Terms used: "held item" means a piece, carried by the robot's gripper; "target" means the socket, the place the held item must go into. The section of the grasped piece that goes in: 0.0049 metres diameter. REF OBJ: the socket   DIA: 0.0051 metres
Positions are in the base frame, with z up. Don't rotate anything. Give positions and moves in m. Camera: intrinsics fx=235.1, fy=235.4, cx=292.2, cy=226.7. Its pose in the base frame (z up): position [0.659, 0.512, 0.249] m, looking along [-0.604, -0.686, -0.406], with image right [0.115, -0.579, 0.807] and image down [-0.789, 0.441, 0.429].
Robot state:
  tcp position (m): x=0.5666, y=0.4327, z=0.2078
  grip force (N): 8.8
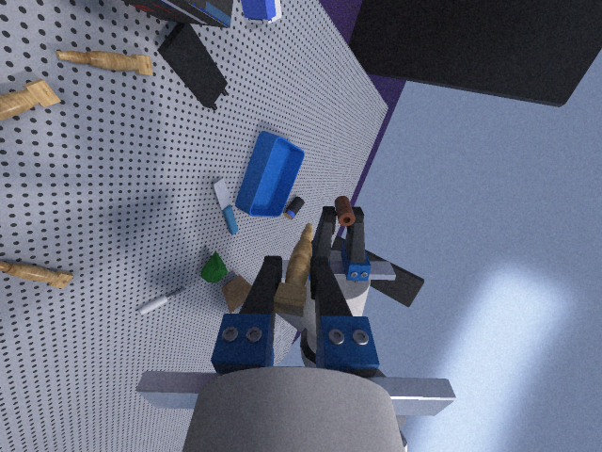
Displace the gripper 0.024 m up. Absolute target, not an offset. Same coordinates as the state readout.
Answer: x=0.5666, y=0.4327, z=0.2318
